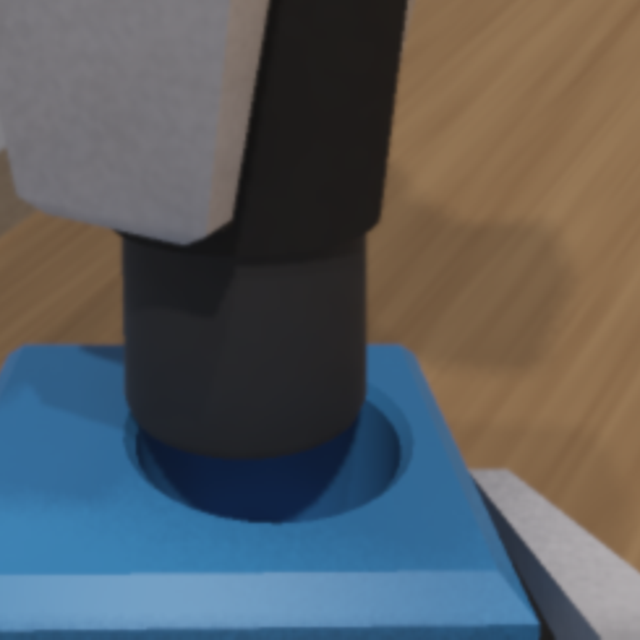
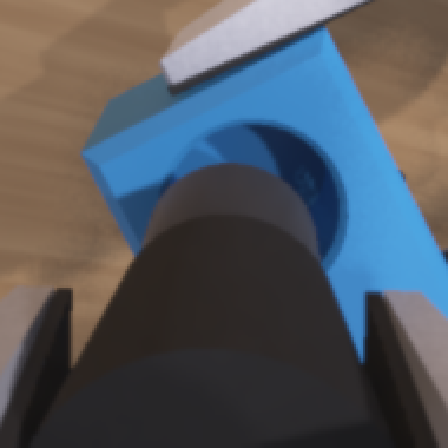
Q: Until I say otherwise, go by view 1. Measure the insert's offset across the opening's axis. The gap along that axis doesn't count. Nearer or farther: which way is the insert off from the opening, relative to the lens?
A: Farther
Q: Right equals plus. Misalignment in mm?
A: -2 mm
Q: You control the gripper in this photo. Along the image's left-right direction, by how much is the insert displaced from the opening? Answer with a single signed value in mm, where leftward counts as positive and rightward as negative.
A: +2 mm
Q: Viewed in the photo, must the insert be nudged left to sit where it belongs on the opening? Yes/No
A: No
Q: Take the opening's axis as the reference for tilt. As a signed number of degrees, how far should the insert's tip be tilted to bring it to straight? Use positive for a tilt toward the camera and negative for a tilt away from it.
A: -2°
